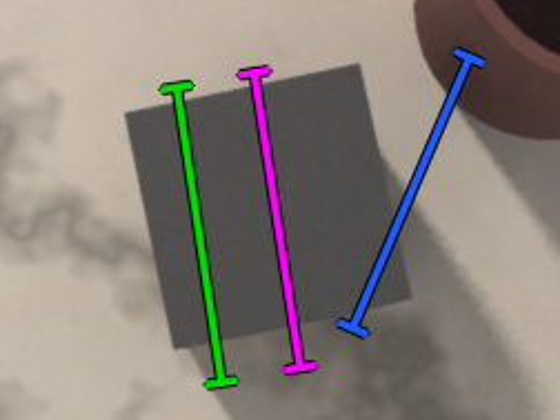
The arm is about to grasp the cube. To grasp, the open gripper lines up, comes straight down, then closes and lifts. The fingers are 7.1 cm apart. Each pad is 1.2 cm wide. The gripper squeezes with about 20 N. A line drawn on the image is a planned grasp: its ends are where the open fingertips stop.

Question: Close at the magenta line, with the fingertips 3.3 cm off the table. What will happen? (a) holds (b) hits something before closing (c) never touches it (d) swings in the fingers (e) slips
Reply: a
